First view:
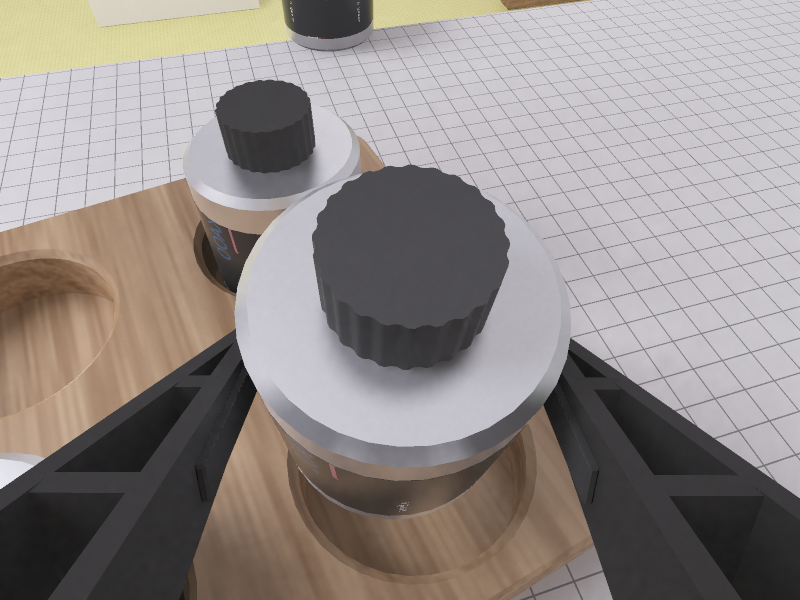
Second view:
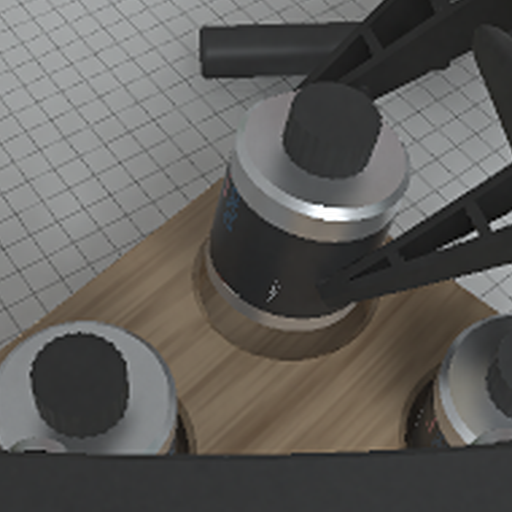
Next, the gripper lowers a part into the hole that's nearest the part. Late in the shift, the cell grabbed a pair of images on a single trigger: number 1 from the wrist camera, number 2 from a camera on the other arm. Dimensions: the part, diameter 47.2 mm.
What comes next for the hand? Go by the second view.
Tilt the part's top 7° left and 6° to the near side, pivoting on its lower end. Shift the part 0.0059 m to the far side. Then guide it straight in.
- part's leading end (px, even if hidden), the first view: (392, 405)
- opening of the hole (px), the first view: (412, 447)
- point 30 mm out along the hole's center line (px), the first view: (417, 383)
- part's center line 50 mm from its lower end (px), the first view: (405, 292)
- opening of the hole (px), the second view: (287, 278)
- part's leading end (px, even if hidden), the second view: (284, 268)
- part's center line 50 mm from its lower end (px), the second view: (325, 148)
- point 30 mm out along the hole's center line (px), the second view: (295, 219)
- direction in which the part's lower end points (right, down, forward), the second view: [-0.15, 0.78, 0.61]
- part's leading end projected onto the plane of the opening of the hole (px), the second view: (280, 293)
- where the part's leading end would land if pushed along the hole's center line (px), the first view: (392, 432)
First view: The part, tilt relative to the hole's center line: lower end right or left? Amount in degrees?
left, 2°
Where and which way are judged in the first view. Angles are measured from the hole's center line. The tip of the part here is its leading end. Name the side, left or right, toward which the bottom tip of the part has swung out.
left
